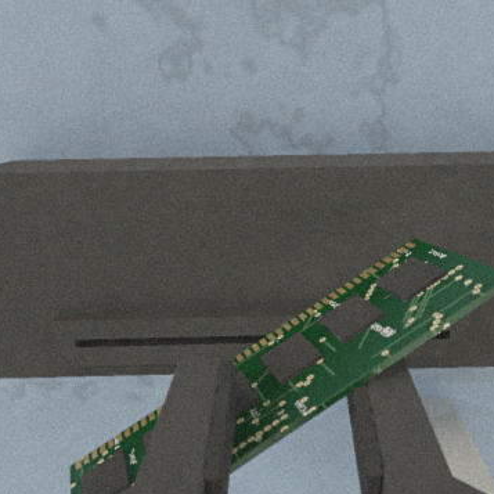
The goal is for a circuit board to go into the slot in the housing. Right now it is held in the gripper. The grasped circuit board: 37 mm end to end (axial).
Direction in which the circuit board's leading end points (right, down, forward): [-0.31, -0.34, 0.89]
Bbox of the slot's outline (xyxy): [82, 331, 442, 347]
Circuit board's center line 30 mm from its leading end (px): (287, 405)
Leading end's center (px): (247, 352)
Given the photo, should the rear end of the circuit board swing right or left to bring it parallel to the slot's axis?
Left
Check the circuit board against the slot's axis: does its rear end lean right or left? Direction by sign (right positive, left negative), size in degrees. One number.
16
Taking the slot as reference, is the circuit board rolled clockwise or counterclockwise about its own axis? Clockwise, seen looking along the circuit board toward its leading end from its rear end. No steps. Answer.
Counterclockwise
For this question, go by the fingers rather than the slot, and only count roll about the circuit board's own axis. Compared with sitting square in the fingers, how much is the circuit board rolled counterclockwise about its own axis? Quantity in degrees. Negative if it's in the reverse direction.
28
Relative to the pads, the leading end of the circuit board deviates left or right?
Left
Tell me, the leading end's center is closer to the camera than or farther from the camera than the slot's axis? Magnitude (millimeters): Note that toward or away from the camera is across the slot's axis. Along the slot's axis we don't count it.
Closer, 2 mm
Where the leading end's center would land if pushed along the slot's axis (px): (250, 329)
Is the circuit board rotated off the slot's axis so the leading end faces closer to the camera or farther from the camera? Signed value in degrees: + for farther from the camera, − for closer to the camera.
3
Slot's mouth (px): (263, 339)
